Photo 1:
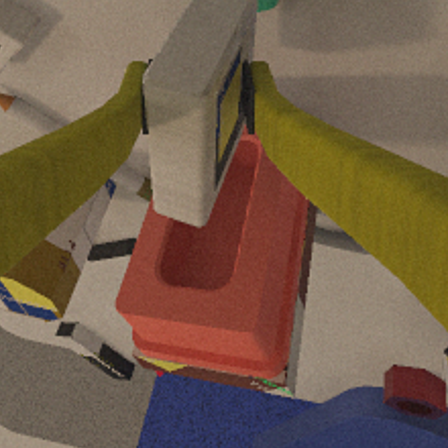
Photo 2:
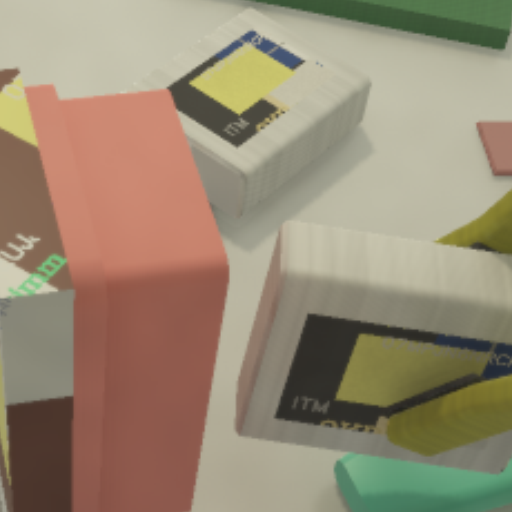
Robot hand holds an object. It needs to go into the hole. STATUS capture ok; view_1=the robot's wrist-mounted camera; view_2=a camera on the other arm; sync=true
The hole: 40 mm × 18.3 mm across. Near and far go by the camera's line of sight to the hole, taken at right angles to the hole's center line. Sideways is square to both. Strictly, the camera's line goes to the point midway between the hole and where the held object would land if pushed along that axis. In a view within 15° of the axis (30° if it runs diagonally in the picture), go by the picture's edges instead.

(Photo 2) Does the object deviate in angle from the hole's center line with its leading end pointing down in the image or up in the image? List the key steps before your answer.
Leading end at (256, 333)
30 mm back along its center line: (456, 363)
If it were straight, that would be at (448, 307)
The difference has a component of 56.2 px down in the image
At about 6.73 px/mm, that's 56.2 / 6.73 = 8.4 mm
Its back end leans asin(8.4 / 30) = 16° that way, so its leading end points up in the image
=> up
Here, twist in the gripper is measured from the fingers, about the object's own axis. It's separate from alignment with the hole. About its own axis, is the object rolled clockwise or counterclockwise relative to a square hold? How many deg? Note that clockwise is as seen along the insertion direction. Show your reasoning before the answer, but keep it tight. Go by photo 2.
Across its leading end, its midline runs from (235, 407) to (281, 247)
Square in the fingers, that would run from (238, 376) to (278, 280)
So it's rolled about 21° clockwise
=> 21 deg clockwise
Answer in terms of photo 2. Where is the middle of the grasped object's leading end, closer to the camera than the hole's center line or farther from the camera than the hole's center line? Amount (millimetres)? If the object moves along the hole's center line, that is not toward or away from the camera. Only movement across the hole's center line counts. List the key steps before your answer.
Photo 2: leading end at (256, 333), hole at (178, 318)
Photo 1: leading end at (204, 160), hole at (211, 204)
Let g be the gap along the axis, d the offset away from photo 2's camera, and s the offset downward in photo 2
s ≈ 3.6 mm
In photo 2 it looks 11.1 mm out along the axis: 0.98 g - 0.21 d = 11.1
In photo 1 it looks 9.4 mm out along the axis: 0.6 g + 0.8 d = 9.4
Solving: g = 11.9 mm, d = 2.8 mm
=> 2.8 mm farther
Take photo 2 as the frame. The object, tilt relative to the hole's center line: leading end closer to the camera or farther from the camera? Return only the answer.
farther
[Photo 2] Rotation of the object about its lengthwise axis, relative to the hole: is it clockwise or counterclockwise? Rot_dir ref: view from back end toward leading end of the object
clockwise
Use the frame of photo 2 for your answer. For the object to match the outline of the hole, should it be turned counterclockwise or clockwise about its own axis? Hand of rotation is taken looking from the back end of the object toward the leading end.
counterclockwise
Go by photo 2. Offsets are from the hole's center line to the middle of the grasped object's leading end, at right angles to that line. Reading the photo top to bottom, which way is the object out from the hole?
Toward the bottom
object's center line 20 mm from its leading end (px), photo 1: (205, 104)
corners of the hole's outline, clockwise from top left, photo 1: (198, 137), (261, 138), (227, 290), (152, 281)
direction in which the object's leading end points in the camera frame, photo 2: [-0.99, -0.15, -0.04]
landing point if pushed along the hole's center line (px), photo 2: (178, 343)
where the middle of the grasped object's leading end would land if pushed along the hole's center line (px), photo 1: (219, 188)
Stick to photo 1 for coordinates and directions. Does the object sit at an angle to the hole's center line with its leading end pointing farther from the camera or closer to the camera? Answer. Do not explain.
farther
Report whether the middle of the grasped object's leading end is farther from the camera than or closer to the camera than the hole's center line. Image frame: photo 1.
farther
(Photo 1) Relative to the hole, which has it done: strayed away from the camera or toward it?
away
